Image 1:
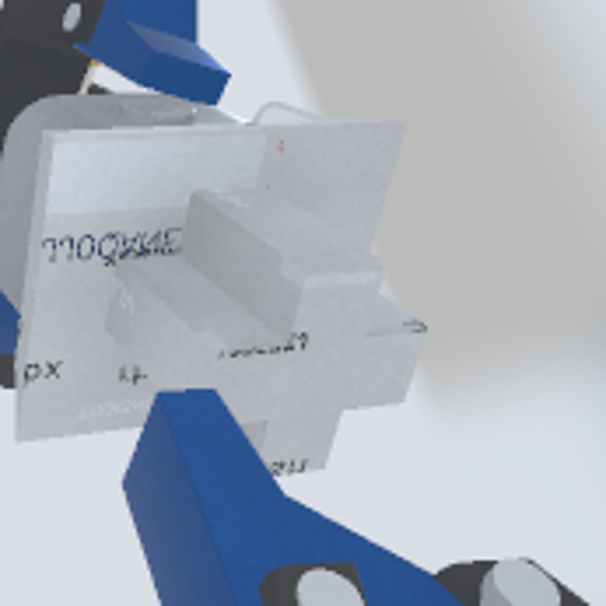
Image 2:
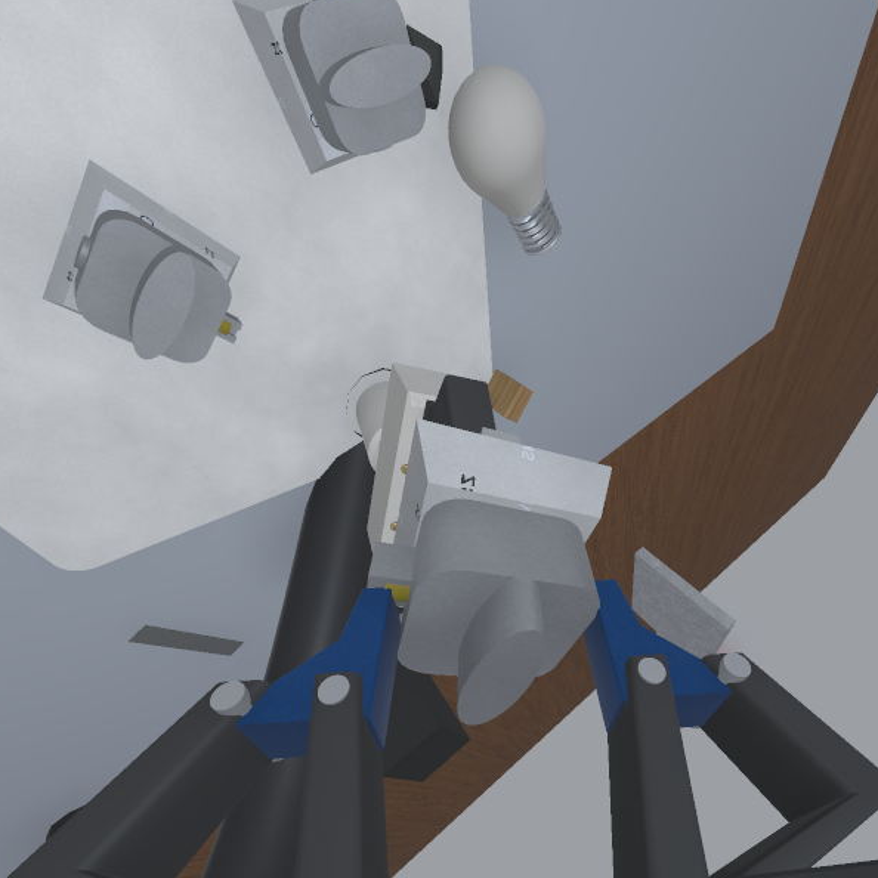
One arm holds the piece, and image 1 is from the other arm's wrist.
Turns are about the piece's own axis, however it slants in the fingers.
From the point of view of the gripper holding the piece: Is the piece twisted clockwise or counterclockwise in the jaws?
clockwise
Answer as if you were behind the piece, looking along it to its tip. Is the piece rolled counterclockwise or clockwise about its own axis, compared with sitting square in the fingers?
clockwise
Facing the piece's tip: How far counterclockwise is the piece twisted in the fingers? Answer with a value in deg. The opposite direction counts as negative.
16
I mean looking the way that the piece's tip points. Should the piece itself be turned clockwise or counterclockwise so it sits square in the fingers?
counterclockwise
